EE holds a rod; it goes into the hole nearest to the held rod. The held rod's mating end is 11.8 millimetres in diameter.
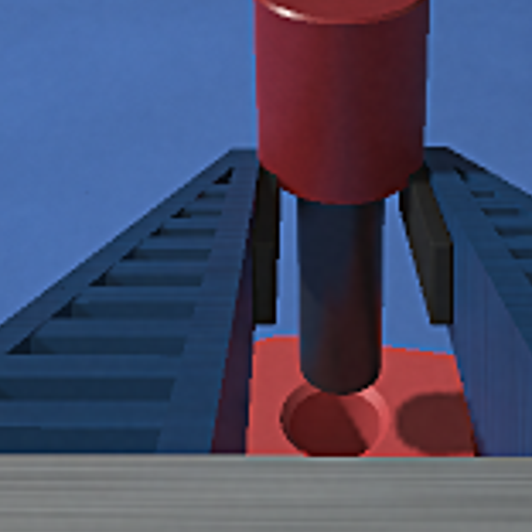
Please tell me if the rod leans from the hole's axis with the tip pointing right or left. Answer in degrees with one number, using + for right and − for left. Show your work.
Tip at [340, 367]
50 mm back along its center line: [340, 59]
If it were straight, that would be at [327, 59]
The difference has a component of 13.5 px right
At about 7.94 px/mm, that's 13.5 / 7.94 = 1.7 mm
Its tail end leans asin(1.7 / 50) = 2° that way, so its tip points left
Answer: -2
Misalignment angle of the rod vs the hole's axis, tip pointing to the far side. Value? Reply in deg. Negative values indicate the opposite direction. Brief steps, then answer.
If it were straight, the rod would be seen about 46° from end-on
It's seen about 46° from end-on
Its tail end leans 46 - 46 = 0°
Answer: 0
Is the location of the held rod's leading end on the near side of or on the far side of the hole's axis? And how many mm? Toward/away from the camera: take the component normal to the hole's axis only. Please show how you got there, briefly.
Tip at [340, 367], hole at [334, 416]
Gap along the axis ≈ 11.7 mm
Pushed straight in, it lands at [342, 428]
Its miss has a component of 12.1 px to the near side
Scale that way ≈ 5.28 px/mm
Offset = 12.1 / 5.28 = 2.3 mm
Answer: near side, 2.3 mm
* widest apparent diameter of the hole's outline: 91 px
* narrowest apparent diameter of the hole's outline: 71 px
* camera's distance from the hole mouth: 17.9 cm
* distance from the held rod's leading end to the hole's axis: 2.5 mm
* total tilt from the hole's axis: 2°
